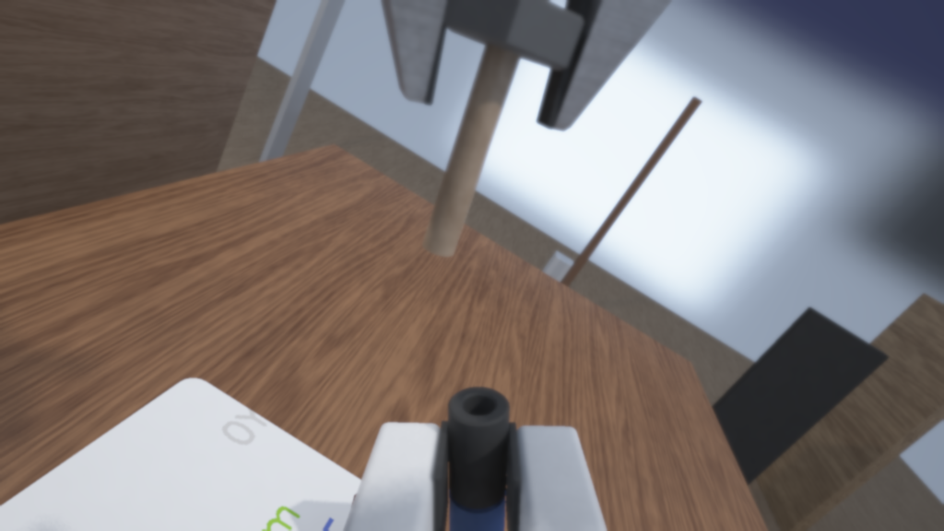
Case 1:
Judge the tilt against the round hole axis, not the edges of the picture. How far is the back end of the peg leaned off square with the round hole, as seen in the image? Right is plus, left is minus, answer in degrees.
18.1°
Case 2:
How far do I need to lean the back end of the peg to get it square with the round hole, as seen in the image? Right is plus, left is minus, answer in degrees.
-18.1°
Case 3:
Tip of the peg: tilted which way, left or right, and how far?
18.1° to the left
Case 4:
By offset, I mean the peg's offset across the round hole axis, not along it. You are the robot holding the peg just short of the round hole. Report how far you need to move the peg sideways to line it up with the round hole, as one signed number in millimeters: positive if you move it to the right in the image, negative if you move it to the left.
+6.6 mm
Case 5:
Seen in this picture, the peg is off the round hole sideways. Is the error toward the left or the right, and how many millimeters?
Toward the left, 6.6 mm
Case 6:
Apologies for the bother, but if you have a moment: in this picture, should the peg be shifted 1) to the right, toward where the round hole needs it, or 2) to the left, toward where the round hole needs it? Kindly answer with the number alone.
1
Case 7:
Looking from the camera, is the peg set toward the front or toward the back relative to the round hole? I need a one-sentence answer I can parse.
It is set toward the back.
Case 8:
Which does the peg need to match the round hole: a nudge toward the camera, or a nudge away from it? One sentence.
It needs a nudge toward the camera.
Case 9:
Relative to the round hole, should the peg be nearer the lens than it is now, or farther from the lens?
Nearer
